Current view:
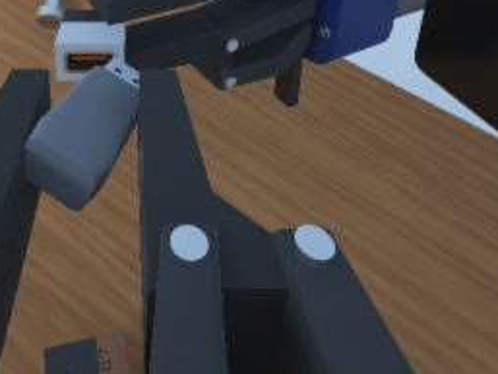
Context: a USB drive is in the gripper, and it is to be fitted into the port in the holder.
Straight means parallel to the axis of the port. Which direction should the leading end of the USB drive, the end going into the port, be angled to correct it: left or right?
left
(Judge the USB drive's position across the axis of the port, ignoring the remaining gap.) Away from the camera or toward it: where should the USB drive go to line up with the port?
Away from it
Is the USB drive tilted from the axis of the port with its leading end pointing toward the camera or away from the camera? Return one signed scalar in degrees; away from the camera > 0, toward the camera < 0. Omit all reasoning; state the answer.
10
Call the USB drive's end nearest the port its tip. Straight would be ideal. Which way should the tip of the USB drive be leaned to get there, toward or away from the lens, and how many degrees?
Toward the lens, 10°
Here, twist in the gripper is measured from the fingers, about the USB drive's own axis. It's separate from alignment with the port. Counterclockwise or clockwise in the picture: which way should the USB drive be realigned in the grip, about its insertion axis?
counterclockwise
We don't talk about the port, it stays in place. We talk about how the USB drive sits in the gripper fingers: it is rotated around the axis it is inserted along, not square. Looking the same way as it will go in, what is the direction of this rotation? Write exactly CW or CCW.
CW
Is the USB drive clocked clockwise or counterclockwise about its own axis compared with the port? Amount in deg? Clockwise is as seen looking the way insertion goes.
clockwise, 25°
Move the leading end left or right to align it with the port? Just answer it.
left
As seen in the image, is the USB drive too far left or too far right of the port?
Too far right
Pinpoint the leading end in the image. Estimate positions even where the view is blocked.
x=129, y=75
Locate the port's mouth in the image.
x=89, y=62
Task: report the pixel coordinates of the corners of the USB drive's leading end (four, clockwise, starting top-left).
x=113, y=56, x=153, y=80, x=145, y=94, x=106, y=70
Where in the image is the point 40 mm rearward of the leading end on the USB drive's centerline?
x=67, y=158
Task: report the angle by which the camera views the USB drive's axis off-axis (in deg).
26°
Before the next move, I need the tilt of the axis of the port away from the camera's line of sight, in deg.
32°
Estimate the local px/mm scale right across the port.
3.6
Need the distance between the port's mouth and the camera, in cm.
12.2 cm
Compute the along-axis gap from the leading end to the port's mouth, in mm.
6.5 mm
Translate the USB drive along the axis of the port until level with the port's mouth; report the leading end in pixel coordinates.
x=129, y=61
